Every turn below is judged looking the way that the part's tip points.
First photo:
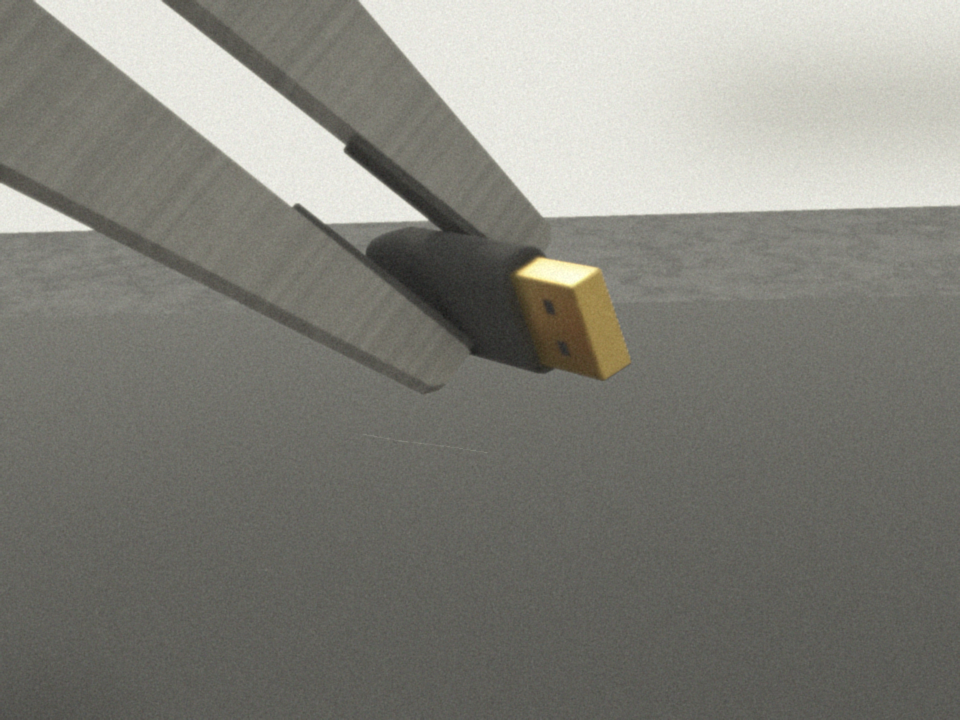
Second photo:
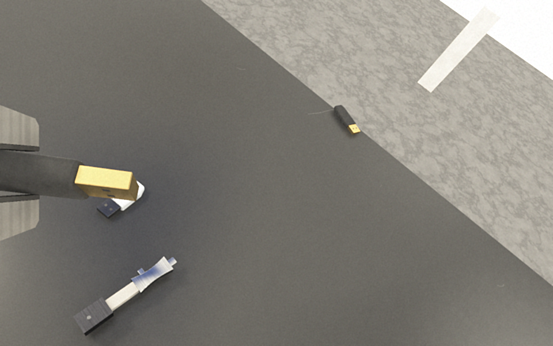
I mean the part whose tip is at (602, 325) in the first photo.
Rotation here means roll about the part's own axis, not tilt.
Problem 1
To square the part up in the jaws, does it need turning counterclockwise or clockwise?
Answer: Clockwise
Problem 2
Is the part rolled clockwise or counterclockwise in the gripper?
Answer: Counterclockwise
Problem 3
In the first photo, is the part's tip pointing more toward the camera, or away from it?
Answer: Toward
